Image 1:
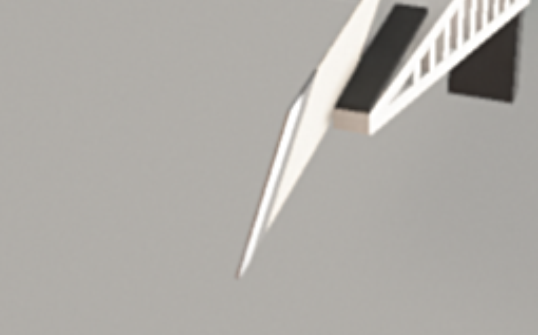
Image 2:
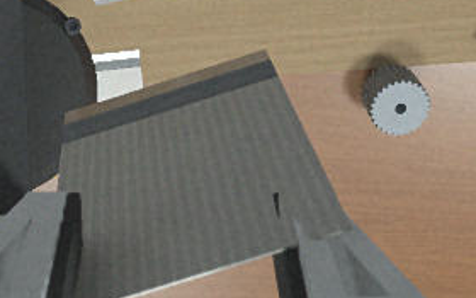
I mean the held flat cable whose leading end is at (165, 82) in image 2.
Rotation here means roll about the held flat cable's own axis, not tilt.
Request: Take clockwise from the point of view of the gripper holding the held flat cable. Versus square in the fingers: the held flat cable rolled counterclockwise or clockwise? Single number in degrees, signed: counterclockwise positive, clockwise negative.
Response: 17
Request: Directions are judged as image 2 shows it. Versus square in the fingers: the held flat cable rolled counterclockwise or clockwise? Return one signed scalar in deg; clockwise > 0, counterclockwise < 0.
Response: -17
